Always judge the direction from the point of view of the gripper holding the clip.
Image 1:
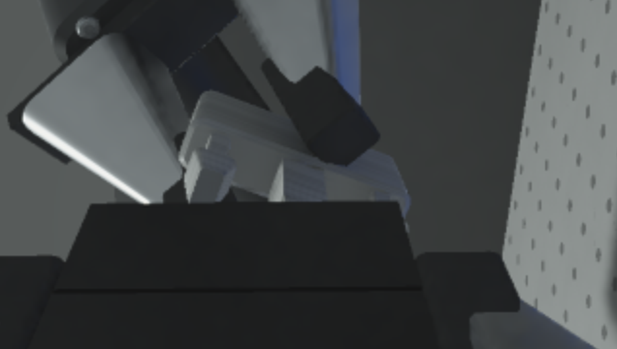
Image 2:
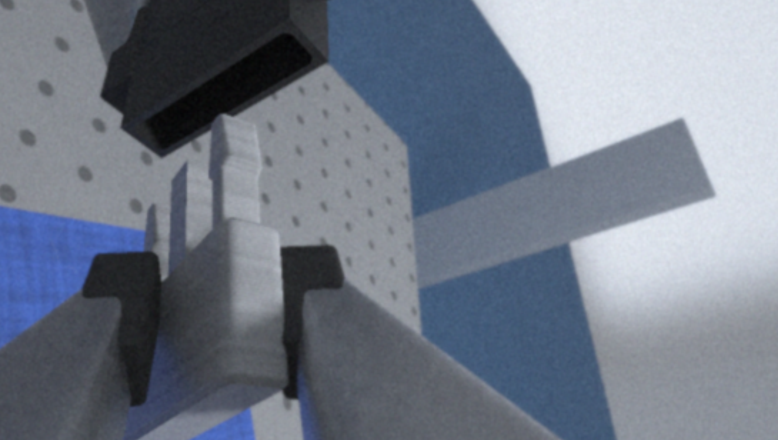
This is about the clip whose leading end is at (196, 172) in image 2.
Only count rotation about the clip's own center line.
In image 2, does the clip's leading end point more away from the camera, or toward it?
away
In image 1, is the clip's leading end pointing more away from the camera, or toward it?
toward
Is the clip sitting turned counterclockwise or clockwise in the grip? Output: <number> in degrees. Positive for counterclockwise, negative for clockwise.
-29
